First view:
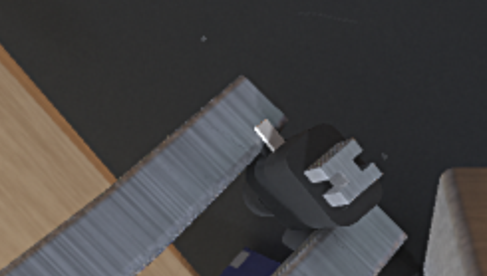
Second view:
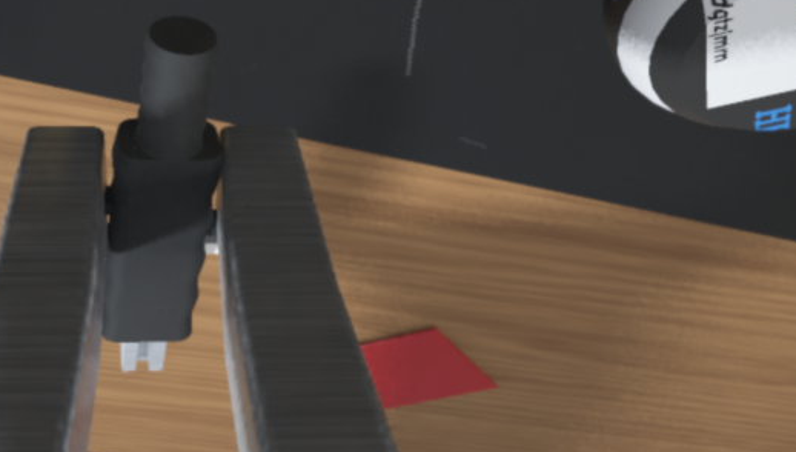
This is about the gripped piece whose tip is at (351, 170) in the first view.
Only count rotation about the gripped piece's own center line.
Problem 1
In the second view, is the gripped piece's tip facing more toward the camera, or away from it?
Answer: Away

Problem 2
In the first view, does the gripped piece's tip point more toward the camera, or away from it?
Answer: Toward

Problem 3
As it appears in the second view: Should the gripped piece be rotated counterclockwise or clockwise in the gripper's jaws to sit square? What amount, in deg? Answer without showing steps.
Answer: 5 degrees clockwise

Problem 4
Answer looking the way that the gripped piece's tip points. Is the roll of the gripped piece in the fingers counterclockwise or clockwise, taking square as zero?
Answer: Counterclockwise
